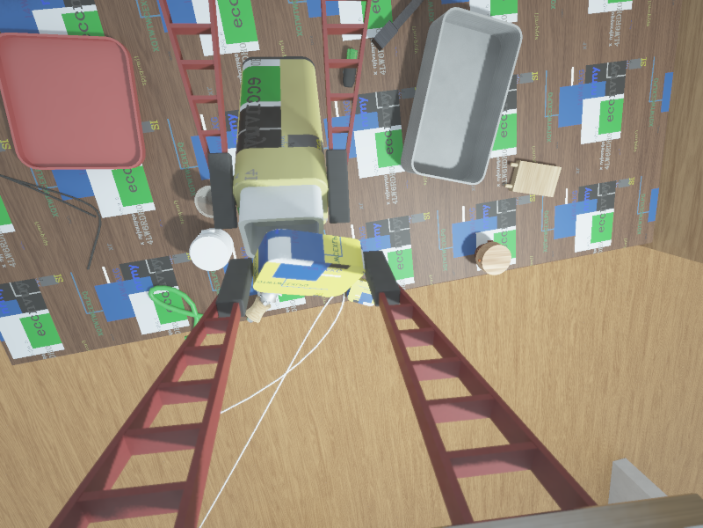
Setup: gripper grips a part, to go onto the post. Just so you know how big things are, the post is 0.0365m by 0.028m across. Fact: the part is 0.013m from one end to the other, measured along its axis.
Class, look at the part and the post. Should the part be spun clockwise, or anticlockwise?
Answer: anticlockwise

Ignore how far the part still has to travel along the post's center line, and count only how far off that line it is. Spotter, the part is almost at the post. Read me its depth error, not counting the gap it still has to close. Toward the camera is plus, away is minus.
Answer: +3.1 mm

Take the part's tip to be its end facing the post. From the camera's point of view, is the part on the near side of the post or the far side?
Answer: The near side.

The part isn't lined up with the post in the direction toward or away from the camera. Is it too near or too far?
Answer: Too near

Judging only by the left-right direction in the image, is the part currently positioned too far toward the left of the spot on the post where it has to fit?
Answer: No

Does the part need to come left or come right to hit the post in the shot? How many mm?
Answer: Left, 10.0 mm

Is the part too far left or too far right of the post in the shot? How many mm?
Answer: Right, 10.0 mm

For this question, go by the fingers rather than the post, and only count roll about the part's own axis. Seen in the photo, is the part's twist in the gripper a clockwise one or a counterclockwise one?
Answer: It's a clockwise twist.

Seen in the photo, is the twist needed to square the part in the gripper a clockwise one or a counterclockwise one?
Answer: It's a counterclockwise twist.

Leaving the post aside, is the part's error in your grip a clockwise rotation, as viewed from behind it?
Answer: Yes

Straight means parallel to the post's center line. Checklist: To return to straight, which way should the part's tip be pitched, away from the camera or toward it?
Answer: The tip should be pitched 8° away from the camera.

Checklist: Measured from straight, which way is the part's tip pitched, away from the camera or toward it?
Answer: The tip is pitched 8° toward the camera.

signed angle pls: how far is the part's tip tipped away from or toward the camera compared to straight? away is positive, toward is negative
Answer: -8°
